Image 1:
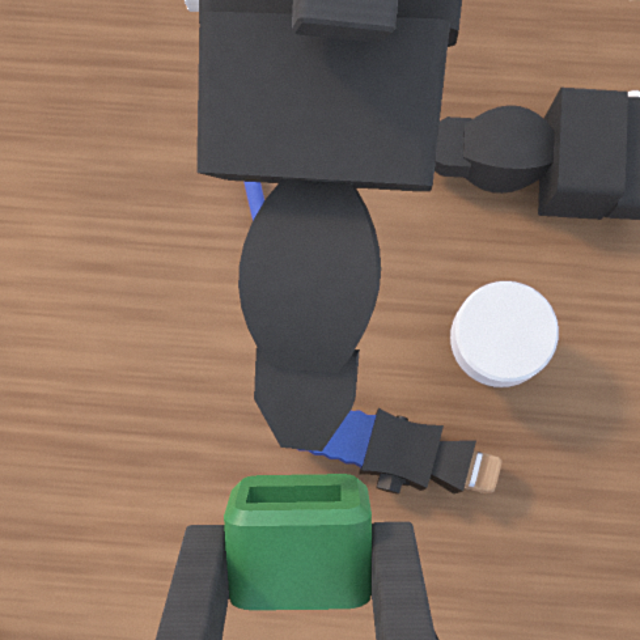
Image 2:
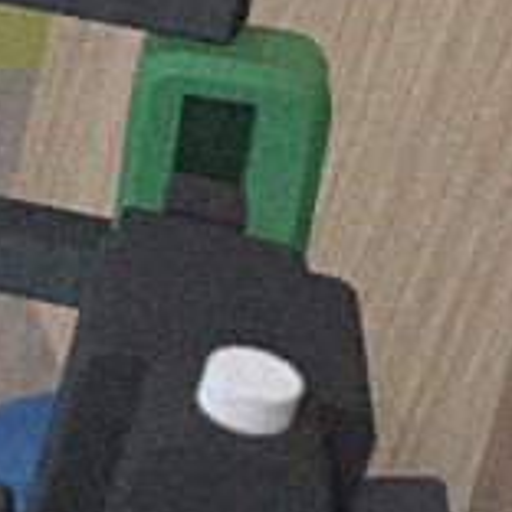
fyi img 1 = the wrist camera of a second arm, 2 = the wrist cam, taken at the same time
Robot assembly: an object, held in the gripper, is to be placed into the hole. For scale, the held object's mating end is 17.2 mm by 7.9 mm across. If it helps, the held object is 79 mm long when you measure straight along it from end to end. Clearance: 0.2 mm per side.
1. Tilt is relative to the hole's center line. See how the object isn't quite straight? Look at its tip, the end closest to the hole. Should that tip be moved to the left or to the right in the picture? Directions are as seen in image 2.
Right

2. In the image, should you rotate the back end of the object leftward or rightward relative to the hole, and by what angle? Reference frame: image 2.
Leftward, 2°

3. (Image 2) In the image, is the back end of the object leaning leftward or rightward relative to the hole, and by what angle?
Rightward, 2°

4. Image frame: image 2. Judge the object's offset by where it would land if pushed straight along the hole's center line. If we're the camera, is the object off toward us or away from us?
away from us

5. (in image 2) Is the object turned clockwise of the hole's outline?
Yes.

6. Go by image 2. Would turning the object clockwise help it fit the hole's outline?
No.

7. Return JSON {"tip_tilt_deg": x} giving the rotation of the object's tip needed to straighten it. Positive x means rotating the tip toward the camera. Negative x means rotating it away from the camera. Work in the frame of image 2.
{"tip_tilt_deg": -5}

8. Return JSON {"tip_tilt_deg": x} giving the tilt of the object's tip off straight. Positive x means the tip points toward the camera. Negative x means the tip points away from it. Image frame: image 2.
{"tip_tilt_deg": 5}

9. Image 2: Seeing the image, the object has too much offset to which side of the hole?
The left

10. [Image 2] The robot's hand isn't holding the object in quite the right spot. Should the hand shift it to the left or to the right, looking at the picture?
It should shift it to the right.

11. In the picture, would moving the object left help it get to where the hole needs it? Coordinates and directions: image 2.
No
